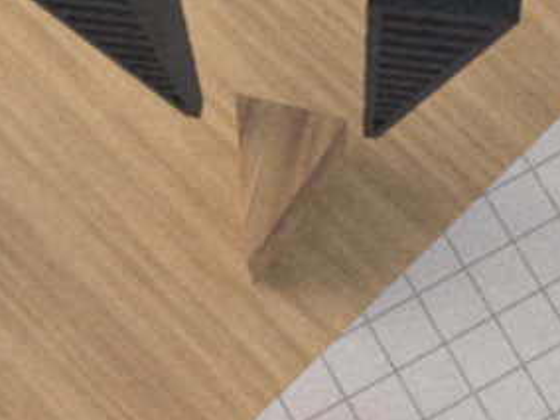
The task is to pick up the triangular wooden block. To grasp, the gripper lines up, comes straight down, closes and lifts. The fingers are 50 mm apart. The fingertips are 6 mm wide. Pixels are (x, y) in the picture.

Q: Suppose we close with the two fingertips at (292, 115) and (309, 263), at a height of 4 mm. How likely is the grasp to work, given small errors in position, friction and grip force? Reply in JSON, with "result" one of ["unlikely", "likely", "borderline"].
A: {"result": "borderline"}
